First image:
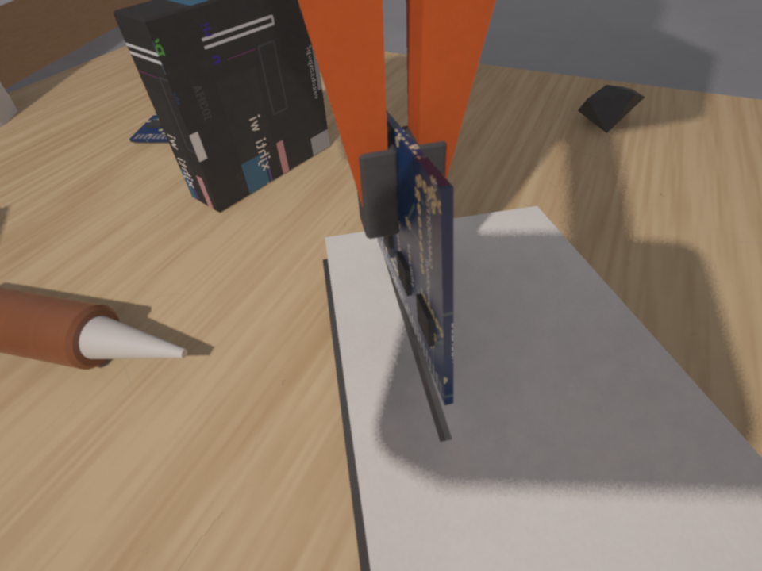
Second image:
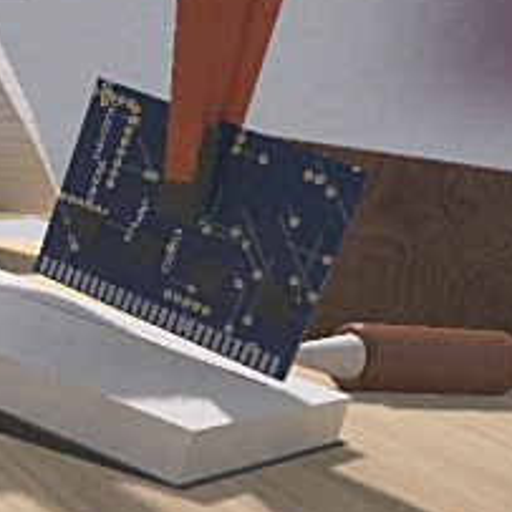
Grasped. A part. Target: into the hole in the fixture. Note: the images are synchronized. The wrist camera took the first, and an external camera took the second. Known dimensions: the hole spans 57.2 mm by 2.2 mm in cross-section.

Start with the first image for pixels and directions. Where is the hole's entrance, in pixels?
x=409, y=323
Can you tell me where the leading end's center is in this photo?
x=406, y=304
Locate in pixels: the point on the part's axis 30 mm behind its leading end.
x=395, y=175
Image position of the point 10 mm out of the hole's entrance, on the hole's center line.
x=408, y=289
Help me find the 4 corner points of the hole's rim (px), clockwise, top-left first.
x=381, y=250, x=389, y=249, x=451, y=437, x=439, y=440
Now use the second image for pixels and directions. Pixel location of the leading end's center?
x=152, y=324
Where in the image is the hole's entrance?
x=136, y=336
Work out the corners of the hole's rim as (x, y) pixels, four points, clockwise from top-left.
x=17, y=294, x=23, y=293, x=269, y=384, x=264, y=385
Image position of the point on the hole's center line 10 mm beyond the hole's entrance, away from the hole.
x=150, y=287
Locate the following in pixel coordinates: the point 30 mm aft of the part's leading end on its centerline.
x=208, y=173
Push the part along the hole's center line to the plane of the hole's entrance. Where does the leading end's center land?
x=148, y=341
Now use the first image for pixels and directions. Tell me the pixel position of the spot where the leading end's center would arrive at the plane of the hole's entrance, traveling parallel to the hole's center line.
x=406, y=314
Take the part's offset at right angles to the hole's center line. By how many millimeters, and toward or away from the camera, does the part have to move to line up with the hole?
3 mm toward the camera.
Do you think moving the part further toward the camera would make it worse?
No
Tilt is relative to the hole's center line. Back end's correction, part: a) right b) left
a
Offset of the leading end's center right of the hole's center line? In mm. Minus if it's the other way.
0
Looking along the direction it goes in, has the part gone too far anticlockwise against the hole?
Yes
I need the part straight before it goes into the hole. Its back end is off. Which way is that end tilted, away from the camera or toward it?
Away from the camera.
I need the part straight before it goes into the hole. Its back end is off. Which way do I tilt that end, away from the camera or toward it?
Toward the camera.
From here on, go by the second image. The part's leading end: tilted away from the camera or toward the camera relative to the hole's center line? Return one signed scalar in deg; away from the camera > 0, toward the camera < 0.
0
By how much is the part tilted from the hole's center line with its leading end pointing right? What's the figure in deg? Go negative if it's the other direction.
-5
